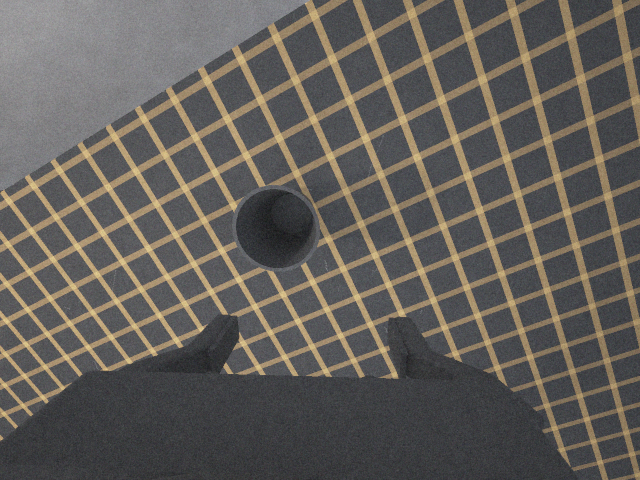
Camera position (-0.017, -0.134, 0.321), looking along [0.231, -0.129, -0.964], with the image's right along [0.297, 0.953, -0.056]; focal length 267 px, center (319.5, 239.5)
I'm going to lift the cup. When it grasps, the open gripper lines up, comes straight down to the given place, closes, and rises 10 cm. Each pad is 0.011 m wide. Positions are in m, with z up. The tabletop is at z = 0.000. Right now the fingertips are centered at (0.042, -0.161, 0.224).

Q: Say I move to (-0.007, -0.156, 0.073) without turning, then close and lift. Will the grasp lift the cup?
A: No.

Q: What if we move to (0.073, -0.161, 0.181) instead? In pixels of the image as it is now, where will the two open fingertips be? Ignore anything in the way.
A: (282, 329) and (386, 331)

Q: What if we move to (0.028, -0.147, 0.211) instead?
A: (267, 277) and (407, 278)

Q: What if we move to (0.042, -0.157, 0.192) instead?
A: (267, 290) and (384, 291)

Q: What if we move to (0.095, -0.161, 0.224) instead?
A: (280, 424) and (415, 429)

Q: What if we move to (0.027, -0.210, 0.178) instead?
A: (182, 280) and (285, 281)

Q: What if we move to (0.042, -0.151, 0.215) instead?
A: (266, 309) and (405, 311)

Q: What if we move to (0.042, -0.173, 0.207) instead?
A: (230, 311) and (357, 313)

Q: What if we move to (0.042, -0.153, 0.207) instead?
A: (267, 301) and (398, 303)
